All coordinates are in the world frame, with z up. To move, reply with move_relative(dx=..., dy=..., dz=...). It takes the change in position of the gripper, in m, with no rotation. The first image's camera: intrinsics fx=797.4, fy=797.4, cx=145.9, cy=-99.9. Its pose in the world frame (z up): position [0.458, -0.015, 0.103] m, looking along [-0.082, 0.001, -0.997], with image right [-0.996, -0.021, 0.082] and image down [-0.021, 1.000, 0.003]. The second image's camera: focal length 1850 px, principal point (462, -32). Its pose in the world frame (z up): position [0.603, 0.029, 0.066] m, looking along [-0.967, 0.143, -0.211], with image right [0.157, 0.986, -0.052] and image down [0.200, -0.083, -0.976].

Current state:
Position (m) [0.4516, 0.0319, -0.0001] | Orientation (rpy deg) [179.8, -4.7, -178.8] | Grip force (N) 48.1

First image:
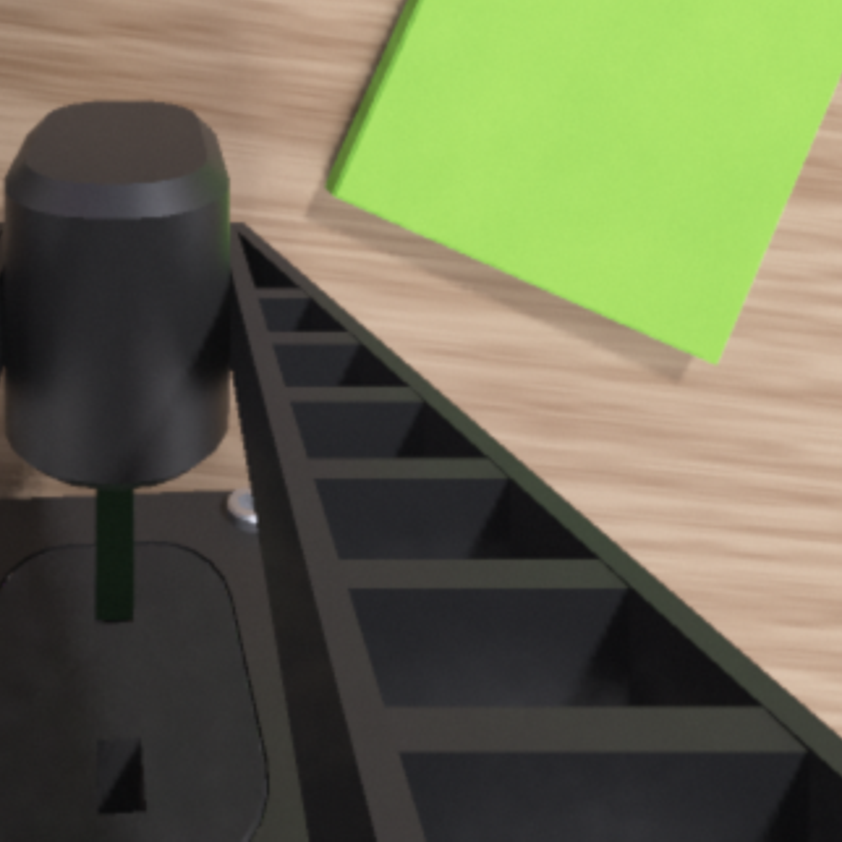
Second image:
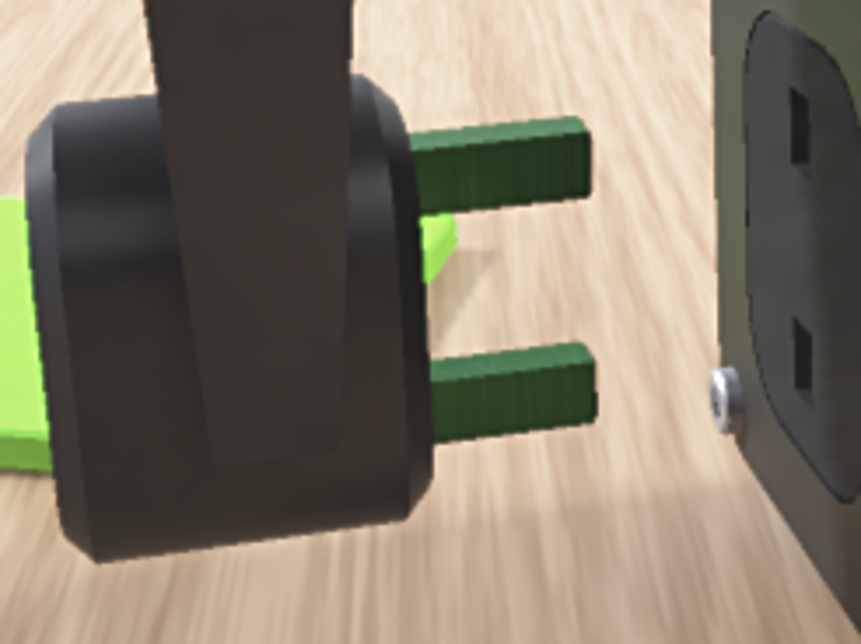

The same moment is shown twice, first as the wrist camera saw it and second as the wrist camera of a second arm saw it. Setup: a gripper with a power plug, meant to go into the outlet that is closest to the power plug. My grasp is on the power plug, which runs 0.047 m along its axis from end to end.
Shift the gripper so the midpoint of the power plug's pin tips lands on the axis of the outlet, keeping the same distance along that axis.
move_relative(dx=0.0000, dy=0.0000, dz=-0.0002)
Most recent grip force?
48.1 N
